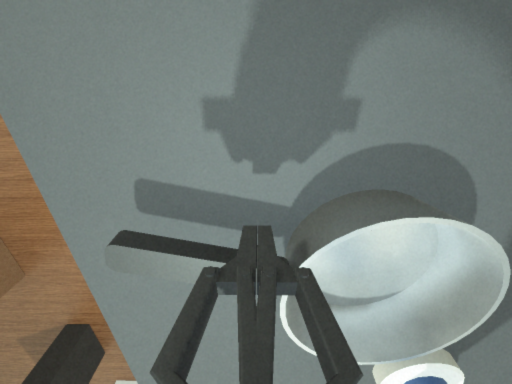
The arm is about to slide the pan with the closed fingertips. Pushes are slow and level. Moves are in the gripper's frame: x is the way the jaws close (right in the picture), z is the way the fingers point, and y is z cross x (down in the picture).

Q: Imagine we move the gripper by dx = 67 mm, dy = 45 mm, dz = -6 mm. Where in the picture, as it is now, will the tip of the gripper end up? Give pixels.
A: (359, 289)

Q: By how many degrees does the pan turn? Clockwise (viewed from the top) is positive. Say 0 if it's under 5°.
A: 0
